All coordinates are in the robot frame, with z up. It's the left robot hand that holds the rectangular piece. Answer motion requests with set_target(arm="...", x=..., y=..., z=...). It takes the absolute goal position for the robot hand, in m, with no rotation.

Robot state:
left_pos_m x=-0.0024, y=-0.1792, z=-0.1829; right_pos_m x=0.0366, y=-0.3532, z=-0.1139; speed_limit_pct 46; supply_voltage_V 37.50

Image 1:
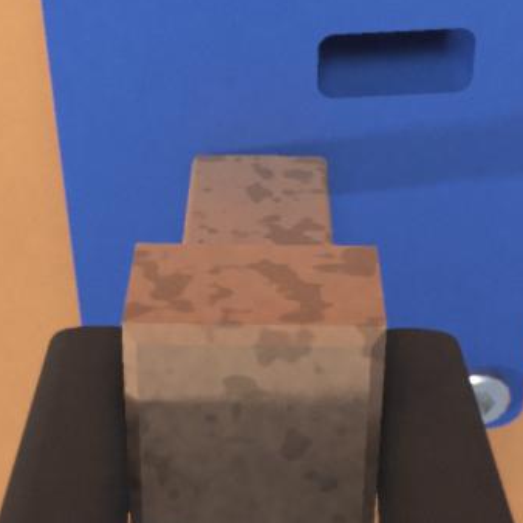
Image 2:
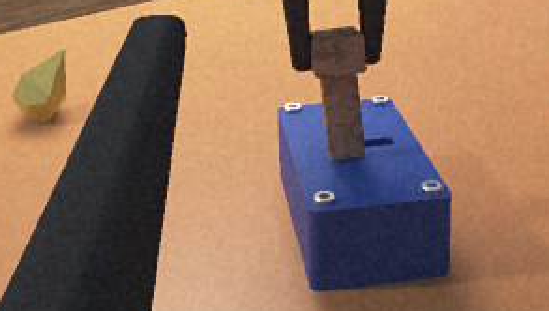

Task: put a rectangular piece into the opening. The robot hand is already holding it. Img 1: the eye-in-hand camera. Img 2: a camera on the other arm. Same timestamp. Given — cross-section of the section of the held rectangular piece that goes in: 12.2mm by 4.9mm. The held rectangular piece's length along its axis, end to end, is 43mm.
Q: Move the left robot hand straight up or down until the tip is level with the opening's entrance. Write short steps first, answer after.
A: Now at x=-0.0024, y=-0.1792, z=-0.1829
Move by x=0.0000, y=0.0000, z=-0.0009
x: -0.0024 + 0.0000 = -0.0024
y: -0.1792 + 0.0000 = -0.1792
z: -0.1829 - 0.0009 = -0.1838
So: set_target(arm="left", x=-0.0024, y=-0.1792, z=-0.1838)

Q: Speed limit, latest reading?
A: 46%
